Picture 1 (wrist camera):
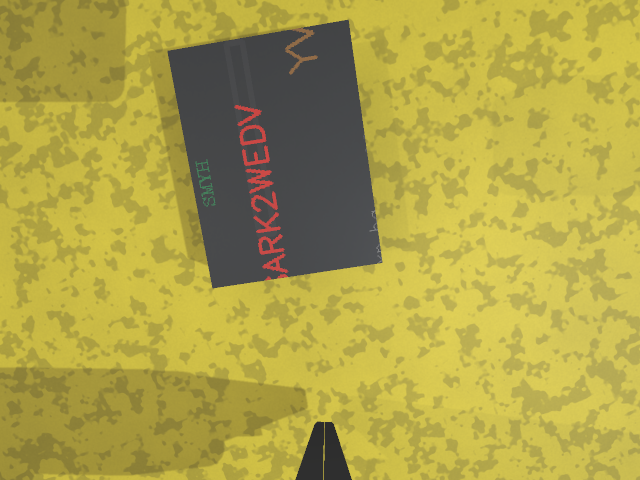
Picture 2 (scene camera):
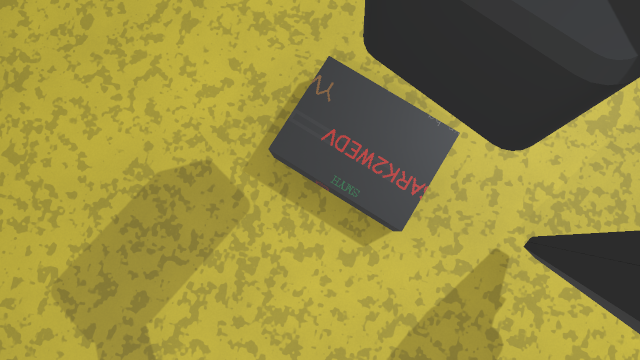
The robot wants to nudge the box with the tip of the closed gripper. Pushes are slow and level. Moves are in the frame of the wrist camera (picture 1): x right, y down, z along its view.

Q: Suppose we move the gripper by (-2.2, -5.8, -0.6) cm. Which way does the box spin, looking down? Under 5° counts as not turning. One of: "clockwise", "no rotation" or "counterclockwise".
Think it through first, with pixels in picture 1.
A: The push goes from (324, 428) to (253, 252).
In picture 1, it goes mostly up.
The center of mass is at (281, 163).
The push's line passes left of the center of mass.
Pushing up, left of the center of mass, turns it clockwise.
Answer: clockwise

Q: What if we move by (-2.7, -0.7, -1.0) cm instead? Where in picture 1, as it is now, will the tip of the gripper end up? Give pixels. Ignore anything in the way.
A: (234, 422)

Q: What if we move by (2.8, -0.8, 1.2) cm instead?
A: (401, 390)
